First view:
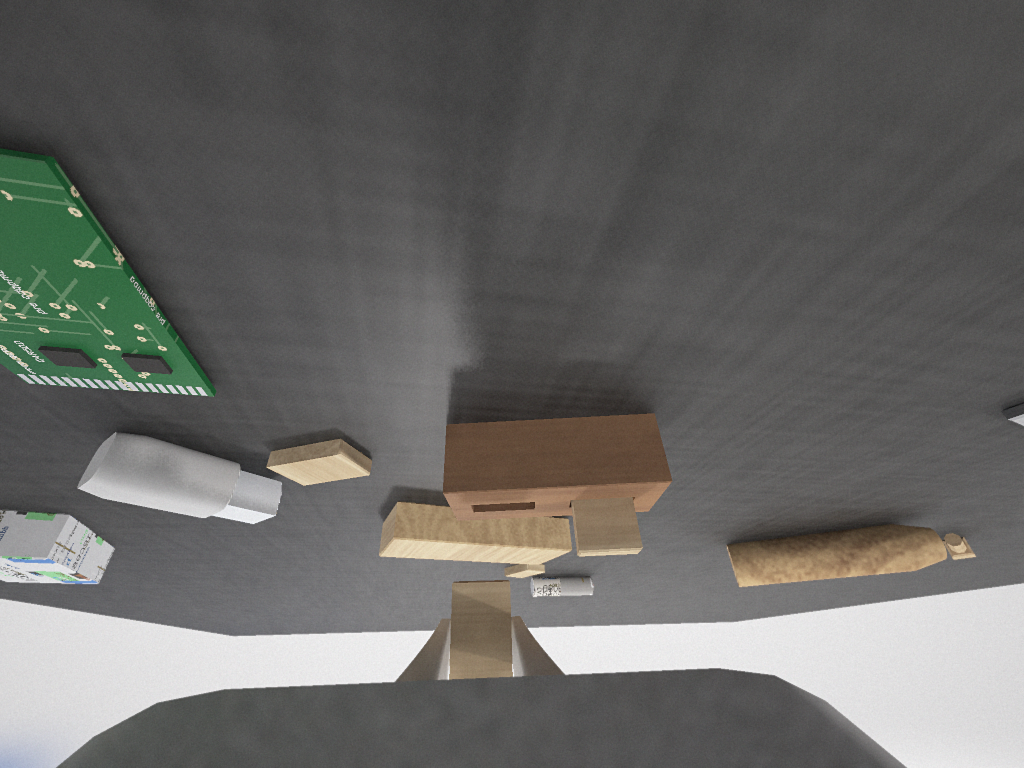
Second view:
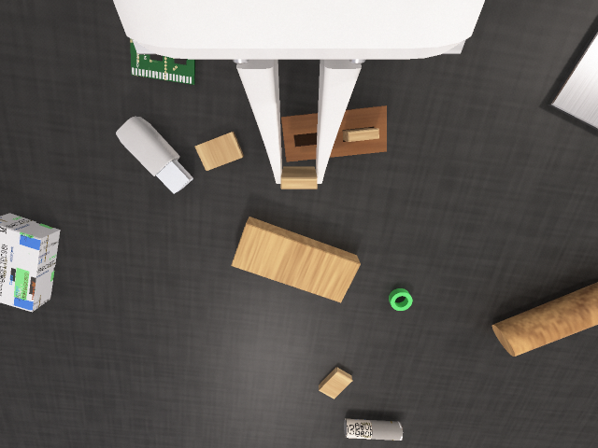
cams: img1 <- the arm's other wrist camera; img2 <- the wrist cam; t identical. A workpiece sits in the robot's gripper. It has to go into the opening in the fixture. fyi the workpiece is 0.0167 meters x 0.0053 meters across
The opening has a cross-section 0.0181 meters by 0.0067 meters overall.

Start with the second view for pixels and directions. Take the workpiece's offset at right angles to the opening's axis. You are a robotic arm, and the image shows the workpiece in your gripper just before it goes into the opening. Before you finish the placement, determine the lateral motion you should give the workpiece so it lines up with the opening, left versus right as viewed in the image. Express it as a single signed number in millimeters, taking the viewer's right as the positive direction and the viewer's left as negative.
+6.3 mm
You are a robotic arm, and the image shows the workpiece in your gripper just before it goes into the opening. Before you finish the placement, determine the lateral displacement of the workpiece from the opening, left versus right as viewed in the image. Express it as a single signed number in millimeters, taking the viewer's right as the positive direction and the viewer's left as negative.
-6.3 mm
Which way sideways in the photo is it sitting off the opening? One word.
left
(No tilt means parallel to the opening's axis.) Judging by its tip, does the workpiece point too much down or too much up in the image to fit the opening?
up
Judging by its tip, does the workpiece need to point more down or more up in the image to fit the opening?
down
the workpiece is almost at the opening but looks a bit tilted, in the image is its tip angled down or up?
its tip is angled up.
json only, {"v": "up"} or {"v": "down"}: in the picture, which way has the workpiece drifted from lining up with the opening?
{"v": "down"}
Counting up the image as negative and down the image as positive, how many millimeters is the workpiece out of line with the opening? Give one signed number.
+15.8 mm
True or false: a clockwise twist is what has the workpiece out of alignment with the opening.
True
